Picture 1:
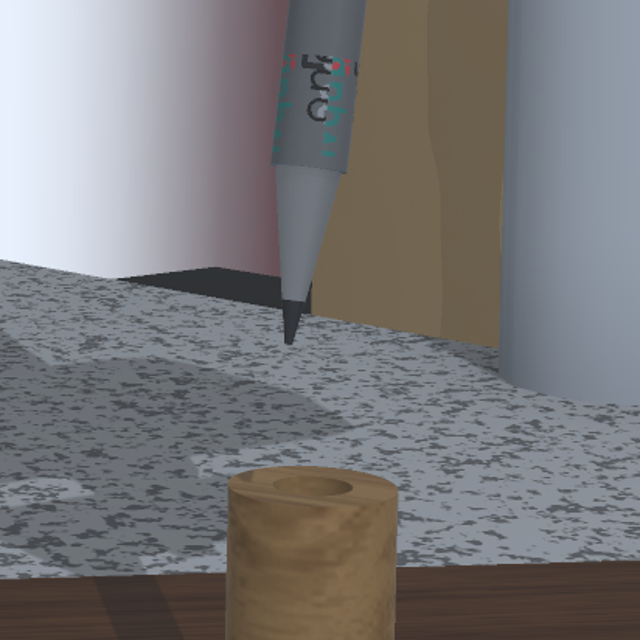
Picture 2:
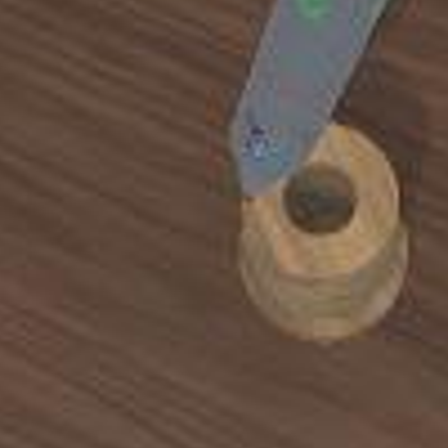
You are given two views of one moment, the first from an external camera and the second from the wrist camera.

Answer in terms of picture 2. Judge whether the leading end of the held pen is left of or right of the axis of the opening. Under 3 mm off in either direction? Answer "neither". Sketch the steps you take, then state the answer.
Bottom at [247, 199], opening at [320, 198]
Gap along the axis ≈ 18.3 mm
Pushed straight in, it lands at [254, 235]
Its miss has a component of 65.5 px left
Scale that way ≈ 8.02 px/mm
Offset = 65.5 / 8.02 = 8.2 mm
=> left
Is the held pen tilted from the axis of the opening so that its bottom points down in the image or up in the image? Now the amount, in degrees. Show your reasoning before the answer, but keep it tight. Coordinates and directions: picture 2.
Bottom at [247, 199]
50 mm back along its center line: [318, 25]
If it were straight, that would be at [217, 59]
The difference has a component of 35.1 px up in the image
At about 10.74 px/mm, that's 35.1 / 10.74 = 3.3 mm
Its top leans asin(3.3 / 50) = 4° that way, so its bottom points down in the image
=> down, 4 degrees
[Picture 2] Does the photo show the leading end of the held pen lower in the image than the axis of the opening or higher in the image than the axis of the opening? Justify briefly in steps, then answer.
Bottom at [247, 199], opening at [320, 198]
Gap along the axis ≈ 18.3 mm
Pushed straight in, it lands at [254, 235]
Its miss has a component of 35.7 px down in the image
Scale that way ≈ 7.92 px/mm
Offset = 35.7 / 7.92 = 4.5 mm
=> lower
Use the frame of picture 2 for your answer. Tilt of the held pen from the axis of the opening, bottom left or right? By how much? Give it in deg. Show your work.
Bottom at [247, 199]
50 mm back along its center line: [318, 25]
If it were straight, that would be at [217, 59]
The difference has a component of 101.7 px right
At about 11.34 px/mm, that's 101.7 / 11.34 = 9.0 mm
Its top leans asin(9.0 / 50) = 10° that way, so its bottom points left
=> left, 10 degrees
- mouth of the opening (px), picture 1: [312, 485]
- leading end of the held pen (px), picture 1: [288, 344]
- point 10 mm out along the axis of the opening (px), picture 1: [314, 401]
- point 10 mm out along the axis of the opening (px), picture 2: [318, 178]
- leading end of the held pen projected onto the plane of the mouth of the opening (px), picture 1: [285, 503]
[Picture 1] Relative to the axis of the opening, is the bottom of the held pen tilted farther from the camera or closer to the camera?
closer
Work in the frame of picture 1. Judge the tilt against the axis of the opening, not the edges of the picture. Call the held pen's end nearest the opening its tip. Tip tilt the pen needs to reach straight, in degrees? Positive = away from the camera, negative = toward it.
+10°
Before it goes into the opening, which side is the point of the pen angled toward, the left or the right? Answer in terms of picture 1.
It's angled toward the left.
